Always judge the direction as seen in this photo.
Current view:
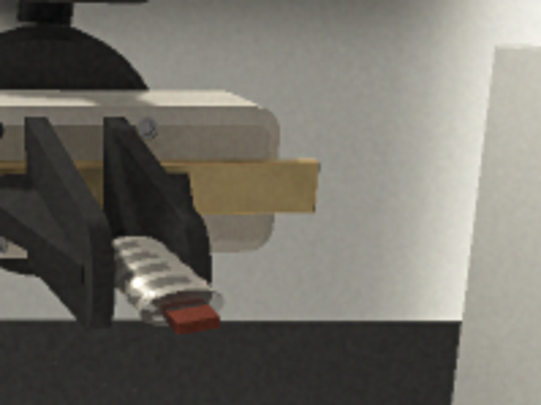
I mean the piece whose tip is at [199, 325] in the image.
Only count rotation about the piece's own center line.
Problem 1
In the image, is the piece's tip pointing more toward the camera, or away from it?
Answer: Toward
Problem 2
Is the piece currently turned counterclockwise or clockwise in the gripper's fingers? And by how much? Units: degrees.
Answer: Counterclockwise, 7.8°
